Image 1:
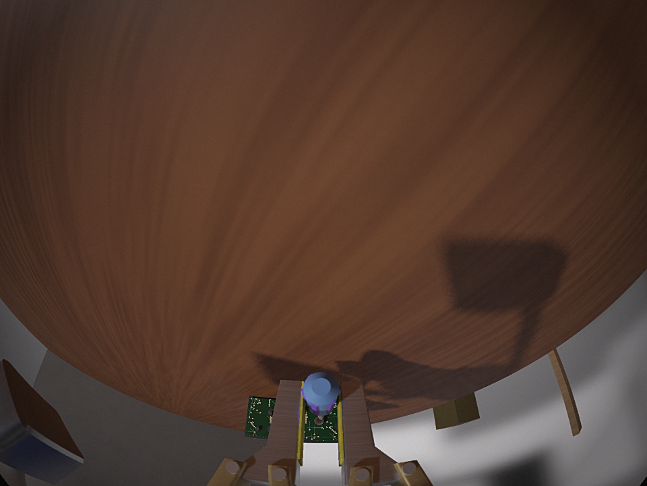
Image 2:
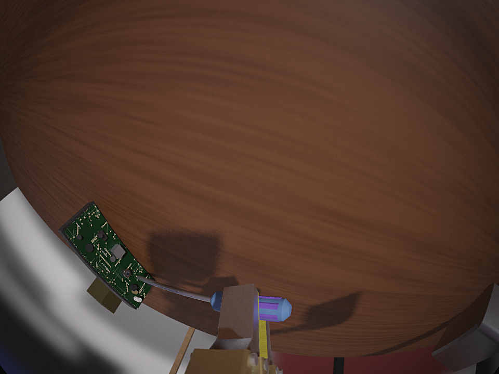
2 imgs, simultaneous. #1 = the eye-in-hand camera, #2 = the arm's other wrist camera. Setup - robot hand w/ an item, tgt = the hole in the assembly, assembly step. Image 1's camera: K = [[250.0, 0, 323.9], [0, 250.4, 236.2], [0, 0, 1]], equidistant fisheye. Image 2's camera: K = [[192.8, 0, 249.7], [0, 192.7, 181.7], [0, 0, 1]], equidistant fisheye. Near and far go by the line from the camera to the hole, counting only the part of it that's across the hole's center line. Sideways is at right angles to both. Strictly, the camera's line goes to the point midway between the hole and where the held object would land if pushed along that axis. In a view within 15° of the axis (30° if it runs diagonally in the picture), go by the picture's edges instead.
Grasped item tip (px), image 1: [321, 417]
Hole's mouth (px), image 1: [319, 420]
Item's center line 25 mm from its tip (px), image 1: [321, 414]
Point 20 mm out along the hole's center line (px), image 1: [318, 417]
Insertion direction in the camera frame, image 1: [0.01, 0.76, 0.65]
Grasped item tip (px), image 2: [138, 277]
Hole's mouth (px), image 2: [127, 273]
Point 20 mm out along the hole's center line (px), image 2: [140, 277]
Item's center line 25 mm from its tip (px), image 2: [157, 284]
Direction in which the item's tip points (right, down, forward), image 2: [-0.92, 0.11, 0.37]
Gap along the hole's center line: 14.4 mm
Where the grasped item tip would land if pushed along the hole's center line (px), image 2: [129, 274]
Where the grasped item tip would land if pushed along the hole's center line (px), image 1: [321, 419]

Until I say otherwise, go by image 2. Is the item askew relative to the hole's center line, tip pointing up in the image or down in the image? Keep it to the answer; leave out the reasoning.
Up

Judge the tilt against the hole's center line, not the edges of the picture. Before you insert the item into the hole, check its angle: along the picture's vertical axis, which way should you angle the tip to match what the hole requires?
Down

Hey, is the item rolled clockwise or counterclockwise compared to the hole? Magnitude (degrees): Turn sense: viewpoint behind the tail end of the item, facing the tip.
Can't tell exactly from this view: somewhere between 46° clockwise and 8° counterclockwise. A closer look or another angle would help.
